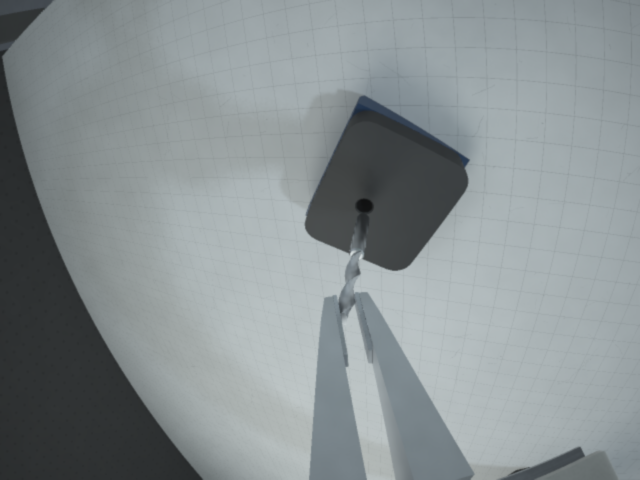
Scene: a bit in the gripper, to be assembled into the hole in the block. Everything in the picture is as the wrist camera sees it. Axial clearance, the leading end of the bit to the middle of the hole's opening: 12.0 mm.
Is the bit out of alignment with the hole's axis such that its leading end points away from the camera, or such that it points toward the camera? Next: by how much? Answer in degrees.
Away, 3°
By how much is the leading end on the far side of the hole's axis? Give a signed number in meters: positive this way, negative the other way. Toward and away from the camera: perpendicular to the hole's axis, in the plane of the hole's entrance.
0.0004
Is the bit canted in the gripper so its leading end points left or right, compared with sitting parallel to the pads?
Right
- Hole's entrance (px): (364, 206)
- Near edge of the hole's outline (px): (365, 199)
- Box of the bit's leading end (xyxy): [358, 213, 368, 222]
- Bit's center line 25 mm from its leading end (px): (358, 243)
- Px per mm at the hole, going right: 1.7
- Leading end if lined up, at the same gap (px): (363, 217)
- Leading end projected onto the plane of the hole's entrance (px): (364, 207)
